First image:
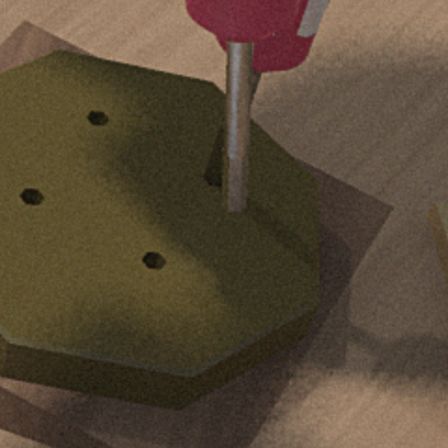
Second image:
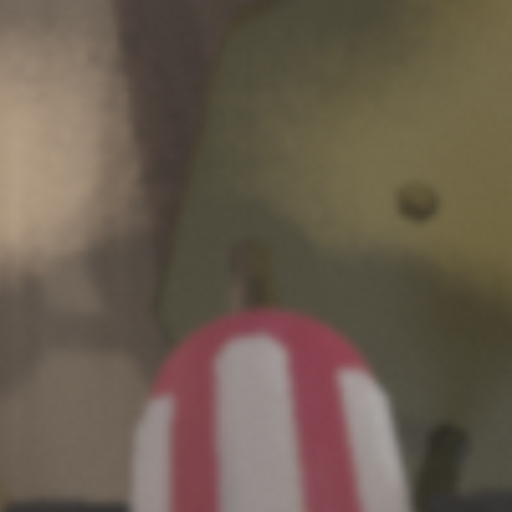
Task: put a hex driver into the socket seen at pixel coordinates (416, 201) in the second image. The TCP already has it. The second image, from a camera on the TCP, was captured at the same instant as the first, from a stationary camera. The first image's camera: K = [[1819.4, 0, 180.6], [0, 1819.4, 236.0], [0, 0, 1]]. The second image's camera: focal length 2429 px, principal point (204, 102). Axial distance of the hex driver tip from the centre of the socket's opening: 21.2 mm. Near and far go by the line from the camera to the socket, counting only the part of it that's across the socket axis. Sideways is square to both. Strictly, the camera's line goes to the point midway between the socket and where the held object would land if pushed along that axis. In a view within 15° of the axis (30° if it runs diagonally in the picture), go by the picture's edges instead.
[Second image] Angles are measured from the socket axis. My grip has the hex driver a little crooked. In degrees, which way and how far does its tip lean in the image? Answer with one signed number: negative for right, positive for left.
10°

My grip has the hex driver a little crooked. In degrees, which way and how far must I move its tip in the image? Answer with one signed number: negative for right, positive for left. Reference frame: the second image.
-10°

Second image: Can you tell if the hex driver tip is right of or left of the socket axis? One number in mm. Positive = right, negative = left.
-9.7

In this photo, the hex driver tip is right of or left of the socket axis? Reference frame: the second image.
Left

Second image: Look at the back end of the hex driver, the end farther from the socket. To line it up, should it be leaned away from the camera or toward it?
Away

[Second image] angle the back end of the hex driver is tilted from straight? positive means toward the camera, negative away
+8°

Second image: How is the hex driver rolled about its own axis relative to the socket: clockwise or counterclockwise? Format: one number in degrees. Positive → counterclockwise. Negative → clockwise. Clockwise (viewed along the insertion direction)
-7
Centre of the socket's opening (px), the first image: (154, 260)
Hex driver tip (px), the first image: (233, 206)
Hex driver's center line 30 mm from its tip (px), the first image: (241, 29)
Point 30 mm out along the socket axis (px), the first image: (199, 118)
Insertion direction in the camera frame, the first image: [-0.22, 0.66, 0.71]
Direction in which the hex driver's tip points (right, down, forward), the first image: [-0.01, 0.74, 0.67]
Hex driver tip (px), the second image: (250, 257)
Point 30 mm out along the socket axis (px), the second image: (360, 334)
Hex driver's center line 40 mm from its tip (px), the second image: (267, 458)
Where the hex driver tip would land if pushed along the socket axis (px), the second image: (301, 171)
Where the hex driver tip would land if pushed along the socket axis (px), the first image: (199, 303)

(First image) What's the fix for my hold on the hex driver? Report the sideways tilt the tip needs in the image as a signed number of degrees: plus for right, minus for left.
-13°

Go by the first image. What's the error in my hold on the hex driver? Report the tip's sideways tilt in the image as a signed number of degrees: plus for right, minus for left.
13°

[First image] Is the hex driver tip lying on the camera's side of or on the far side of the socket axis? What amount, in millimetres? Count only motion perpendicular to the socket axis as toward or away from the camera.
Camera's side, 5.3 mm

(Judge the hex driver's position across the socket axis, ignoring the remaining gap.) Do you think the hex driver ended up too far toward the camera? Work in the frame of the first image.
Yes
